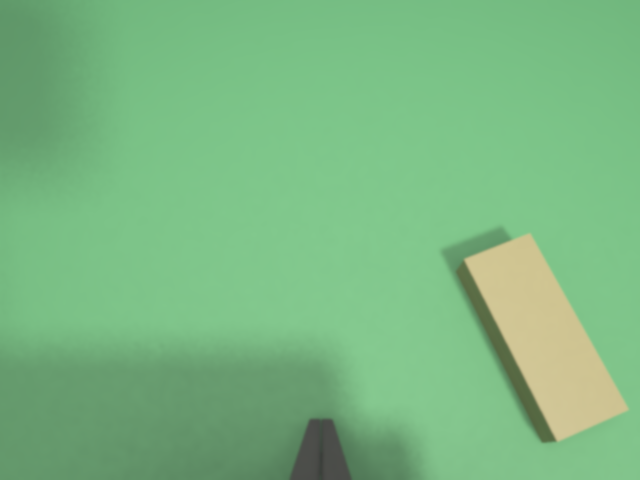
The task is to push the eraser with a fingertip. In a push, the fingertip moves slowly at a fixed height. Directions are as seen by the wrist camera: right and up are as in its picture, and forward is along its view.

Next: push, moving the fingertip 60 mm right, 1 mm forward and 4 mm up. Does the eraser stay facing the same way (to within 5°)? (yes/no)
no
